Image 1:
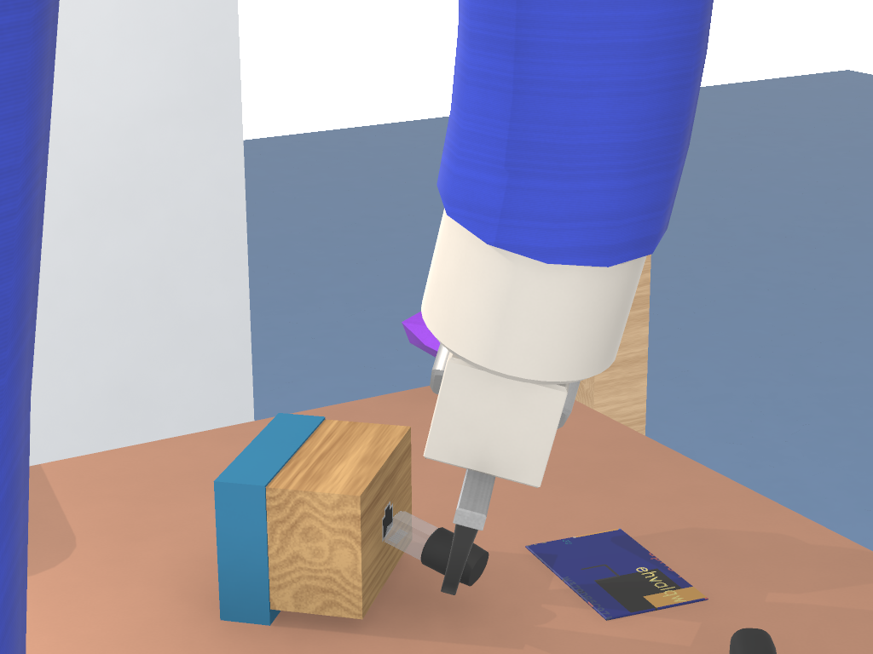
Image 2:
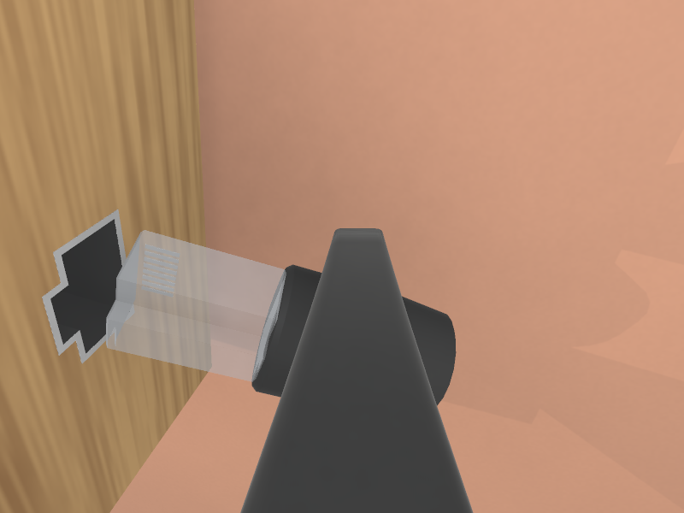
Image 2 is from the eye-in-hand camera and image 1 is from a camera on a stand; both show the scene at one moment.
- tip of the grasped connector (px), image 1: (394, 526)
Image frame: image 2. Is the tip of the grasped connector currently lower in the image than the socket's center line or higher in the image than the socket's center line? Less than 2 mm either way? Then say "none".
none
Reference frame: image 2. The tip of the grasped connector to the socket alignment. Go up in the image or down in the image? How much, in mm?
0 mm
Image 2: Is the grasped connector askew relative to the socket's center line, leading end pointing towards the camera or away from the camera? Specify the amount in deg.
21° towards
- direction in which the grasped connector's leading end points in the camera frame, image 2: [-0.94, -0.28, -0.19]
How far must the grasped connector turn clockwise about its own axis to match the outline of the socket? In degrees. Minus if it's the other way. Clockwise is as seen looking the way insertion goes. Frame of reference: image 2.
10
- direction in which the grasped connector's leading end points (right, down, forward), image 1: [-0.85, -0.39, 0.35]
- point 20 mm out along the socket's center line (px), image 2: (285, 340)
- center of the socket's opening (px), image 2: (99, 286)
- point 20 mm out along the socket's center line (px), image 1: (444, 527)
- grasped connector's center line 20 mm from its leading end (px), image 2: (313, 337)
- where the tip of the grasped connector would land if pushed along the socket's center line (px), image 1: (387, 525)
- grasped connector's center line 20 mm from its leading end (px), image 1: (443, 551)
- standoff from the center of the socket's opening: 2 mm
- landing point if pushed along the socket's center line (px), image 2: (106, 283)
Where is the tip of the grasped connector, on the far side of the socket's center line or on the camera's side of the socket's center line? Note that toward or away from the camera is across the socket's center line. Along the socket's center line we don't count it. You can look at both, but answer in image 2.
far side
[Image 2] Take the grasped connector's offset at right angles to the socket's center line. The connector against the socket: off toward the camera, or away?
away
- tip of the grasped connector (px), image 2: (127, 289)
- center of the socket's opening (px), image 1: (387, 522)
